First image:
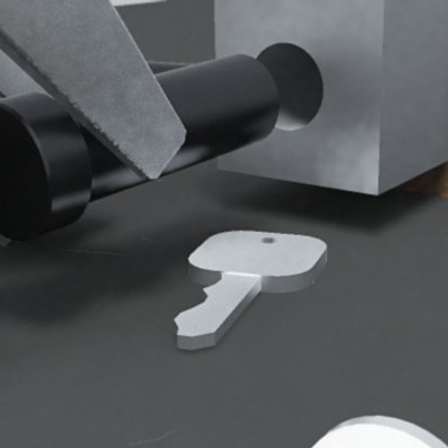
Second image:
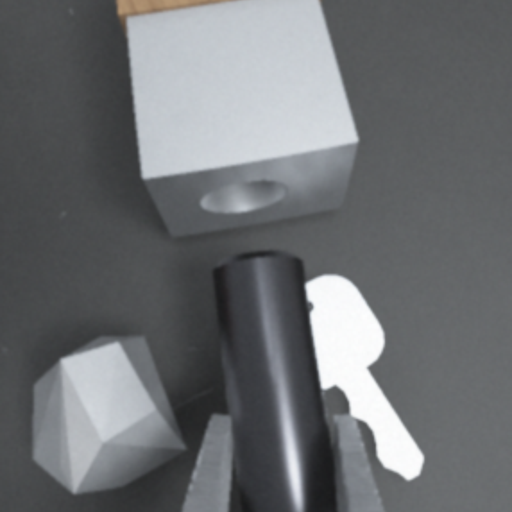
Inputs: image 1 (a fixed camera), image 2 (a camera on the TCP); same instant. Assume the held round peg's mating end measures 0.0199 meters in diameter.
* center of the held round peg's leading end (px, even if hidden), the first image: (248, 97)
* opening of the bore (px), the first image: (285, 86)
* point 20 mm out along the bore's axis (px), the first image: (235, 101)
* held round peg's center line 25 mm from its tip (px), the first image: (172, 121)
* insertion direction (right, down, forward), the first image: [0.63, -0.28, 0.73]
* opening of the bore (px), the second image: (244, 197)
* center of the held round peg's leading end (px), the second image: (256, 259)
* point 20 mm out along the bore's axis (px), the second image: (261, 280)
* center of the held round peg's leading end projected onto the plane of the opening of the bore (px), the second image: (244, 197)
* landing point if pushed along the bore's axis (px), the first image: (285, 86)
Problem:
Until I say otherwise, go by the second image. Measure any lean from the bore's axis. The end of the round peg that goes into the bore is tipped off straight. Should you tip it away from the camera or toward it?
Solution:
away
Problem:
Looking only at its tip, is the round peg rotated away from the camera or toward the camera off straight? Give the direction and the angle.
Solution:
Toward the camera, 2°
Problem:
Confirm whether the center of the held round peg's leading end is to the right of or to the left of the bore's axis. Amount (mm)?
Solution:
0.0 mm
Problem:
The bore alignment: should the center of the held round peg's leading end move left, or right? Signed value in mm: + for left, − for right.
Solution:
0.0
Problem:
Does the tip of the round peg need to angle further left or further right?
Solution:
Further left
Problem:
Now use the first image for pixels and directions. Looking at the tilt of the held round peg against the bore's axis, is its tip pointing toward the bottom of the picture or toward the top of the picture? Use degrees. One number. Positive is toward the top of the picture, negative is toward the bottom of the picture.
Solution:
0
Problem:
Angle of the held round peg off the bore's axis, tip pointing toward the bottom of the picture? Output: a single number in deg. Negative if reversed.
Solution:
0
